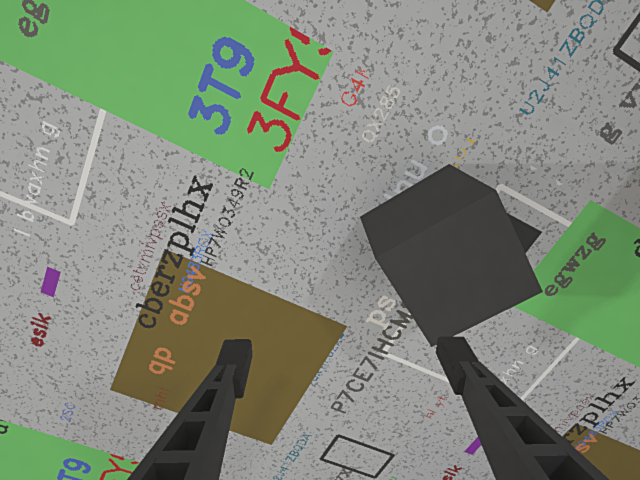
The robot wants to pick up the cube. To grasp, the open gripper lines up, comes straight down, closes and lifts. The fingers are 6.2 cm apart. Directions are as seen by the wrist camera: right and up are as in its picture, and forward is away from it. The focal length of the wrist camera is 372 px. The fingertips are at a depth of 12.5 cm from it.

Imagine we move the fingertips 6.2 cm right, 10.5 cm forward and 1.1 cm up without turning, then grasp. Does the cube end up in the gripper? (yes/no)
no
